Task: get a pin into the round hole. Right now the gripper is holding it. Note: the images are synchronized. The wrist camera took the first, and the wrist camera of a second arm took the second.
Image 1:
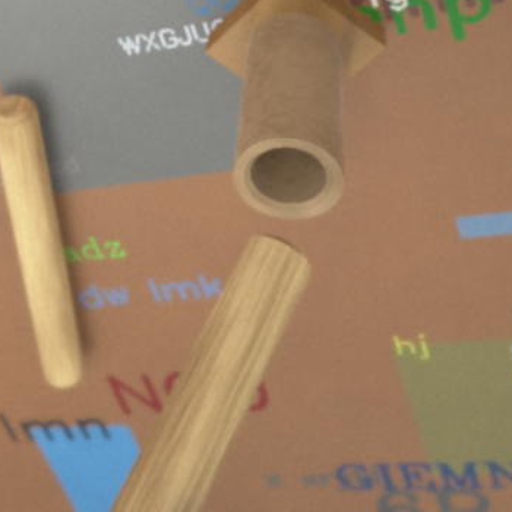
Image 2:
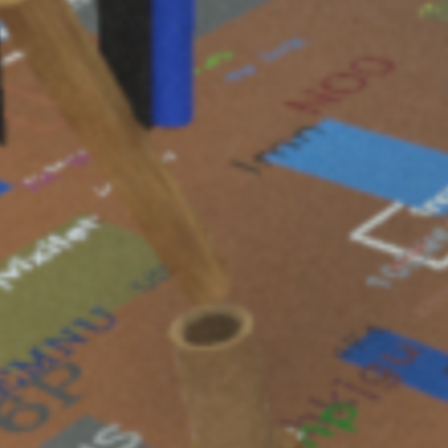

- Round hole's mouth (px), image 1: [287, 179]
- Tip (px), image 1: [283, 250]
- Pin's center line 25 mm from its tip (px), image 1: [179, 461]
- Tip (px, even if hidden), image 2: [209, 286]
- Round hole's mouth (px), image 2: [211, 326]
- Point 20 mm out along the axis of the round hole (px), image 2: [186, 204]
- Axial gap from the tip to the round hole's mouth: 8 mm
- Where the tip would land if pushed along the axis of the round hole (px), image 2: [219, 335]
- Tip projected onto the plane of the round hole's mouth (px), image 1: [285, 197]
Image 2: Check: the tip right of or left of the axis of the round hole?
Right
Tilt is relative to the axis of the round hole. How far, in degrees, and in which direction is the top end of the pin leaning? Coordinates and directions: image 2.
13.1° to the left
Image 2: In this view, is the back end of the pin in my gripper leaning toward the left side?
Yes
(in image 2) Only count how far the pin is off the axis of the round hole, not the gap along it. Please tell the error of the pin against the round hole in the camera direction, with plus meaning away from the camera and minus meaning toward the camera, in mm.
-3 mm
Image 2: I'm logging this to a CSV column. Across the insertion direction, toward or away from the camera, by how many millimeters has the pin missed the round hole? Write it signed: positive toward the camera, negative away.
3
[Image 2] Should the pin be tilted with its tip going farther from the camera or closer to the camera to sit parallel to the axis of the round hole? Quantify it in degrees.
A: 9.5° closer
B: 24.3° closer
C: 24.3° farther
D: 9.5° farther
B
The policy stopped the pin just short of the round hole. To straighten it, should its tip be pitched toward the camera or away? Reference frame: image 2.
Its tip should be pitched toward the camera.
